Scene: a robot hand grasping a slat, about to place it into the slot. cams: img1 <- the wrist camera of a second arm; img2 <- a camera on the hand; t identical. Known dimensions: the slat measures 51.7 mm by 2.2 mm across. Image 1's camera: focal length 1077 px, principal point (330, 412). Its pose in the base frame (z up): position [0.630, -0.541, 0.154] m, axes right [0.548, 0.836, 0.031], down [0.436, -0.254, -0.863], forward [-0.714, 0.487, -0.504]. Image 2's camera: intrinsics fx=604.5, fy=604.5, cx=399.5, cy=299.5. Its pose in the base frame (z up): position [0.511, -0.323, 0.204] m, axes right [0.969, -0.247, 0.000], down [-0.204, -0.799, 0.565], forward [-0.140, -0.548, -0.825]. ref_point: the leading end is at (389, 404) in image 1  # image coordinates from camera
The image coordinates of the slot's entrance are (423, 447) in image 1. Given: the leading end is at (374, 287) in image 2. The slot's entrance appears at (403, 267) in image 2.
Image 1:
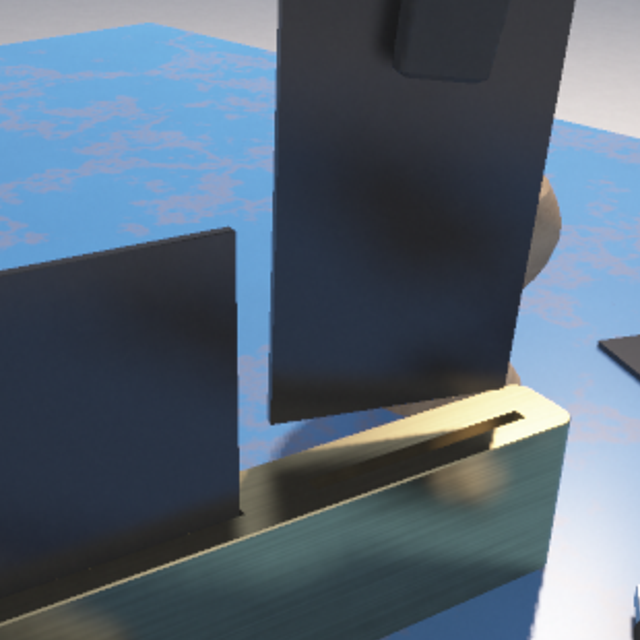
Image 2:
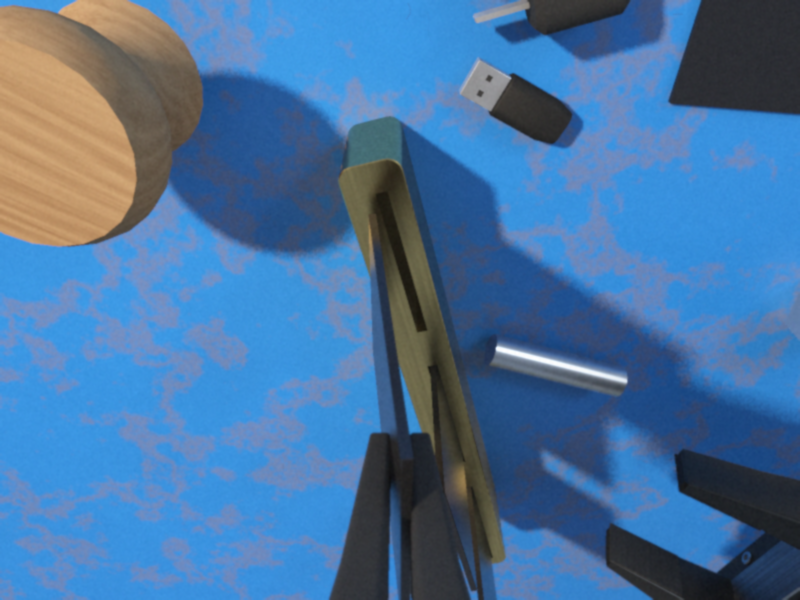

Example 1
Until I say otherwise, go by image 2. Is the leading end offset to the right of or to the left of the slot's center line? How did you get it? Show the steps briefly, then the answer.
Leading end at (374, 287), slot at (403, 267)
Gap along the axis ≈ 5.7 mm
Pushed straight in, it lands at (374, 278)
Its miss has a component of 28.3 px to the left
Scale that way ≈ 3.12 px/mm
Offset = 28.3 / 3.12 = 9.1 mm
Answer: left

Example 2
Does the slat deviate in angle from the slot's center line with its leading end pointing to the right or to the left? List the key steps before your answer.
Leading end at (374, 287)
50 mm back along its center line: (387, 399)
If it were straight, that would be at (366, 398)
The difference has a component of 20.9 px to the right
At about 4.05 px/mm, that's 20.9 / 4.05 = 5.2 mm
Its back end leans asin(5.2 / 50) = 6° that way, so its leading end points to the left
Answer: left

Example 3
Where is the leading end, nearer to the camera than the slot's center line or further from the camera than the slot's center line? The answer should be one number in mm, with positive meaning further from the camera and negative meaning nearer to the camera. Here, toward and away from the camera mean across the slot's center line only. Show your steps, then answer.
Image 2: leading end at (374, 287), slot at (403, 267)
Image 1: leading end at (389, 404), slot at (423, 447)
Let g be the gap along the axis, d the offset away from image 2's camera, and s the offset to the right in image 2
s ≈ -9.1 mm
In image 2 it looks 6.3 mm out along the axis: 0.52 g + 0.85 d + 0.04 s = 6.3
In image 1 it looks 8.3 mm out along the axis: 0.85 g - 0.21 d - 0.48 s = 8.3
Solving: g = 5.7 mm, d = 4.4 mm
Answer: 4.4

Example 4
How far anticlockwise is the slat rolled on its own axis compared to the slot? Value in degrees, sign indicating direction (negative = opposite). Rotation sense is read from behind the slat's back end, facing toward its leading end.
-14

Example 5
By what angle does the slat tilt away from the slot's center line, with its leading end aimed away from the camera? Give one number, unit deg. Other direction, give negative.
0
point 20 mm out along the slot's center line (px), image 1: (430, 359)
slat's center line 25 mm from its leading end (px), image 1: (400, 298)
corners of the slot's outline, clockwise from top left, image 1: (307, 480), (515, 410), (527, 417), (317, 489)
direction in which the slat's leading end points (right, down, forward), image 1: [-0.05, 0.81, 0.59]
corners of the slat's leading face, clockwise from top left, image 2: (368, 213), (375, 213), (379, 350), (372, 351)
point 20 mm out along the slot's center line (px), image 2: (403, 303)
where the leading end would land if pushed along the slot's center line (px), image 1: (387, 427)

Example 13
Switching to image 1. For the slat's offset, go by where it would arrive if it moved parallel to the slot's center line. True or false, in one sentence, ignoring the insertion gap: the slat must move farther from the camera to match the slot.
False, it must not move farther from the camera.

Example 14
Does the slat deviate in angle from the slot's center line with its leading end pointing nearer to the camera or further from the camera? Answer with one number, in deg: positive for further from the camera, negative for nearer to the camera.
6

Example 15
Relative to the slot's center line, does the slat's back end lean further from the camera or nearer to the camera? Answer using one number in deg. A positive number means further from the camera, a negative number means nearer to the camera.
-6
